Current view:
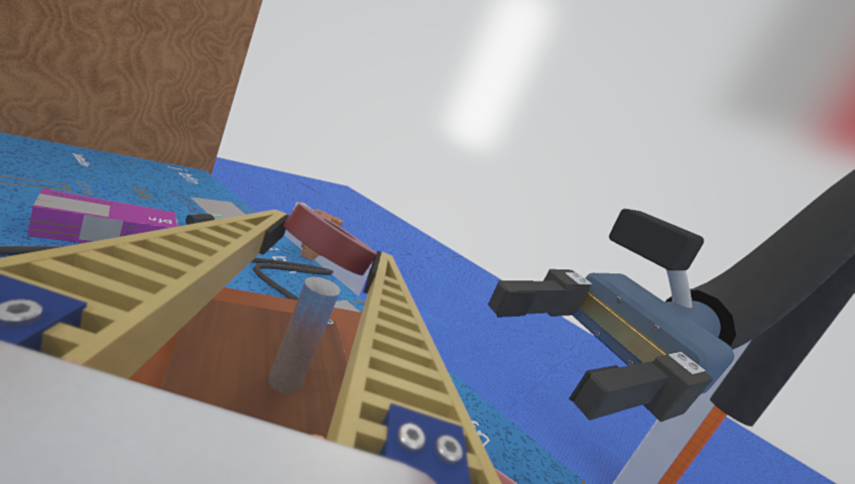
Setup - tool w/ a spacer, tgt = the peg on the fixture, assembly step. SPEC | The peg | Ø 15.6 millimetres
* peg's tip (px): (322, 286)
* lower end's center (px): (324, 250)
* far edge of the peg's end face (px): (325, 279)
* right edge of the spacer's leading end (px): (363, 274)
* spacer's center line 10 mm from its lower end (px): (338, 230)
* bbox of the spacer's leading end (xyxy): [283, 224, 363, 276]
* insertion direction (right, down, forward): [-0.40, 0.89, 0.22]
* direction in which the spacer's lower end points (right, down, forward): [-0.56, 0.83, -0.05]
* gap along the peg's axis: 16.1 mm
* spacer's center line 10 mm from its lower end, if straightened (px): (333, 228)
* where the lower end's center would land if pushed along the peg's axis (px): (311, 283)

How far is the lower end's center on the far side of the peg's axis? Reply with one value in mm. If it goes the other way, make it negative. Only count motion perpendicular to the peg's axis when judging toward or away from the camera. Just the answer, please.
-1.1

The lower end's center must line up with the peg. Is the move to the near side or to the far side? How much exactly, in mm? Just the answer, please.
1.1 mm to the far side

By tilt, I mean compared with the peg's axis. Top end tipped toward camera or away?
away

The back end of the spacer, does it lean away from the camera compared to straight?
Yes

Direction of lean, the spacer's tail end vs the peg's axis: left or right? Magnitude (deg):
13 deg right

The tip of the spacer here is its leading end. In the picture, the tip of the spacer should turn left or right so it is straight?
right

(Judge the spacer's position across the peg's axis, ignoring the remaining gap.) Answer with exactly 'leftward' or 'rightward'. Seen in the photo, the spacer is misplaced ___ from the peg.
leftward
